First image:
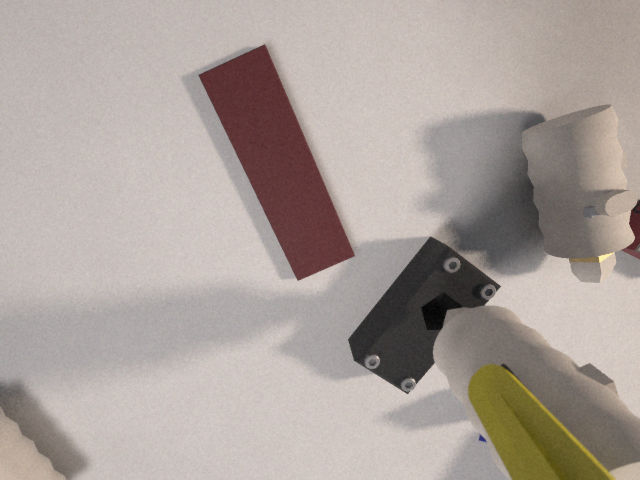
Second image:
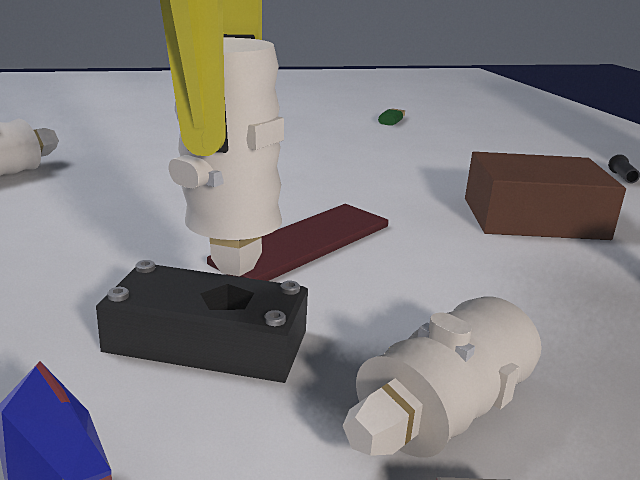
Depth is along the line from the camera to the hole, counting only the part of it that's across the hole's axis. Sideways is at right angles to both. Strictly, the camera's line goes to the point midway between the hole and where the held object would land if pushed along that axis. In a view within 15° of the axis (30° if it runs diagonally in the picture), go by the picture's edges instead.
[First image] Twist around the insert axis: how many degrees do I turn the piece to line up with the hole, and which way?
26°, counterclockwise
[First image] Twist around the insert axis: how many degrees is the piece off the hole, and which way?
26°, clockwise
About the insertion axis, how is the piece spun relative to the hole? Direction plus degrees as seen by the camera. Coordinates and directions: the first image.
CW 26°
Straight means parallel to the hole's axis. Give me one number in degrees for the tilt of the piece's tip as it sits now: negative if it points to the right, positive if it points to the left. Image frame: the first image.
-3°
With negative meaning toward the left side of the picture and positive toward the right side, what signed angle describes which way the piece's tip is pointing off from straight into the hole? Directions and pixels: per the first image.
+3°
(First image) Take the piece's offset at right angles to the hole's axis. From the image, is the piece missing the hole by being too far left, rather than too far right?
No
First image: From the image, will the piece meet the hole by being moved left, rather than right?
Yes
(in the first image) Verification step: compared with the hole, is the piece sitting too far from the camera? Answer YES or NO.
NO
